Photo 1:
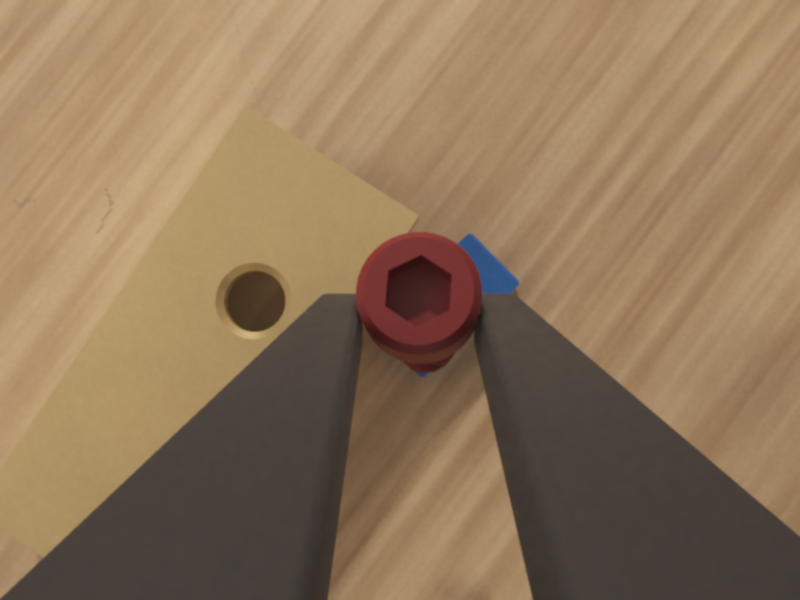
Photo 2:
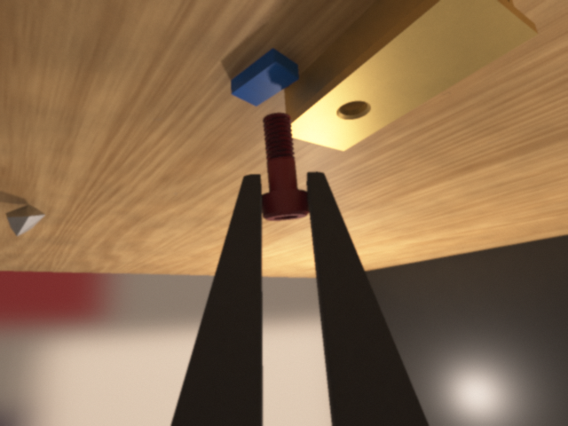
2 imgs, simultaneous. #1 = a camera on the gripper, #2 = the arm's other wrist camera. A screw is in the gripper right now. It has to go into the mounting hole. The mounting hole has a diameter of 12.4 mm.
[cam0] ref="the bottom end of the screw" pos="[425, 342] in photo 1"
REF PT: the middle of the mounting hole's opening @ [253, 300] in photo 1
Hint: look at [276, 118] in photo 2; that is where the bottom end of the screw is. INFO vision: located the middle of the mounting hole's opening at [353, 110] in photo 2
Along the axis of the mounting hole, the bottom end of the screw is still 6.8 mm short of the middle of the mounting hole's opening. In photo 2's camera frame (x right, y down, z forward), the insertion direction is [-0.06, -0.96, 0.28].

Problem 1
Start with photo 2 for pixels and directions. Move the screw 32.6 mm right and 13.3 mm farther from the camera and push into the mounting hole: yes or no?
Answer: No. Tilt the screw's back end 8 degrees closer to the camera, pivoting on its tip. Then make that move, and push it straight in.
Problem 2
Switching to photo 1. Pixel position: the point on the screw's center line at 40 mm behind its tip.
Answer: [418, 292]
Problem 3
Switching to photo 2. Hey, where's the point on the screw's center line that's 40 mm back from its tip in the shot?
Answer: [285, 214]
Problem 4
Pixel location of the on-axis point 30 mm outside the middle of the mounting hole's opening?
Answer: [361, 173]
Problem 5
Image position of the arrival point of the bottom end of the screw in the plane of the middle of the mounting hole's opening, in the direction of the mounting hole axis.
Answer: [275, 103]
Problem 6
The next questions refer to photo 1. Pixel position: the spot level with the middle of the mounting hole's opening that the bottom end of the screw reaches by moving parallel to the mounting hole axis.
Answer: [425, 343]
